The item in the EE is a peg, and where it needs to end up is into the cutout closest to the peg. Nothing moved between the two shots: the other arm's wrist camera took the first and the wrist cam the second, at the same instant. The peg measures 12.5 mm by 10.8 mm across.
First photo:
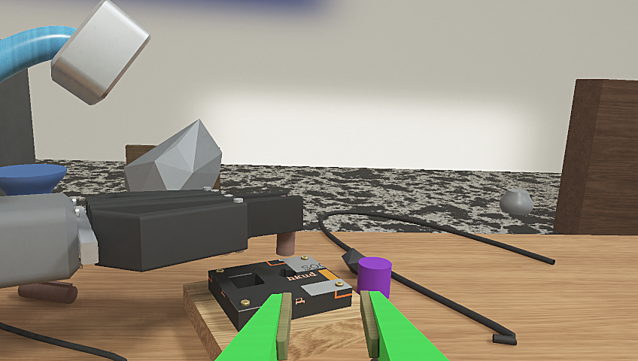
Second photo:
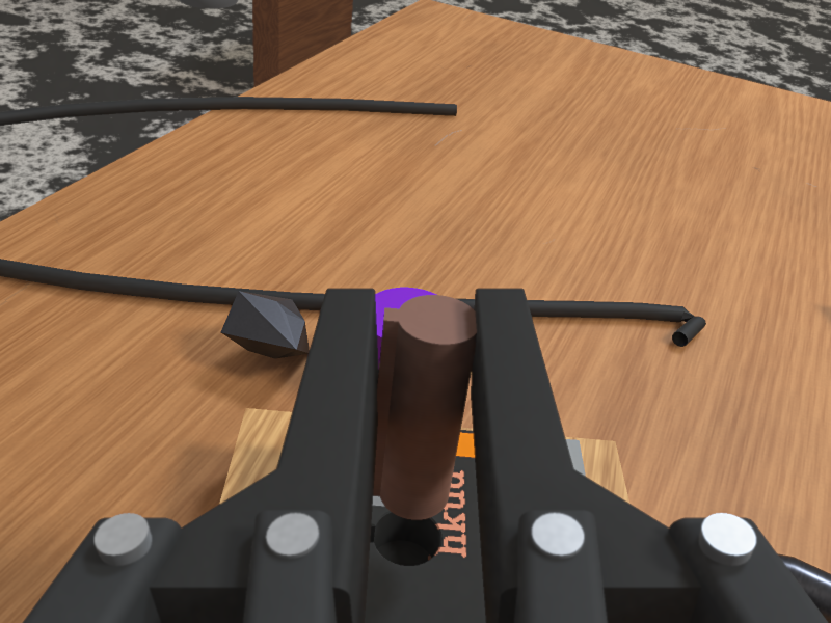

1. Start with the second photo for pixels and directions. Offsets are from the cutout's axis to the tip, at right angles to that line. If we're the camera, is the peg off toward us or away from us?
toward us
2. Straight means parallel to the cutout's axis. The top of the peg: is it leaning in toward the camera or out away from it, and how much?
Out away from the camera, 1.6 degrees
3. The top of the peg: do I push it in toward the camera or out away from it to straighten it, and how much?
In toward the camera, 1.6 degrees
